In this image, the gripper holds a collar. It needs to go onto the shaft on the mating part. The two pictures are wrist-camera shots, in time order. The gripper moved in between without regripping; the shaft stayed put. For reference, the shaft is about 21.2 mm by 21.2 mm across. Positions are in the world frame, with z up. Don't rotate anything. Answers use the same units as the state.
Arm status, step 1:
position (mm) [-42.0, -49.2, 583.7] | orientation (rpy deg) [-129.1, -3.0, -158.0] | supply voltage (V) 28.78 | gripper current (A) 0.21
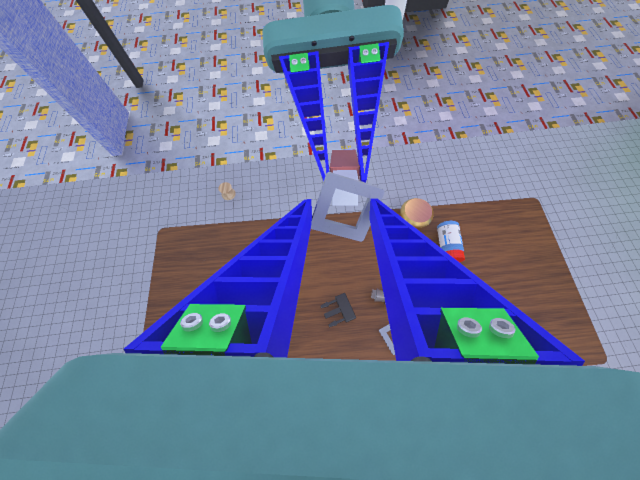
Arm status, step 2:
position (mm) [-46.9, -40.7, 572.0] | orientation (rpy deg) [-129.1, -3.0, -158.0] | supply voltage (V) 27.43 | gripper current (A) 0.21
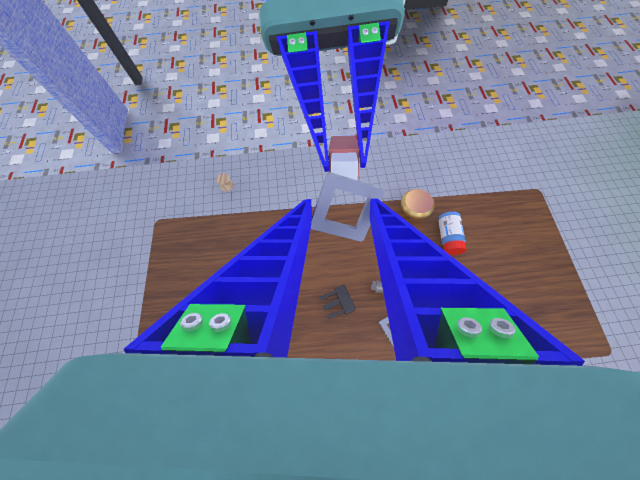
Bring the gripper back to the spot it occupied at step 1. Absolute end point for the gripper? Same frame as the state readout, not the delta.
[-42.0, -49.2, 583.7]
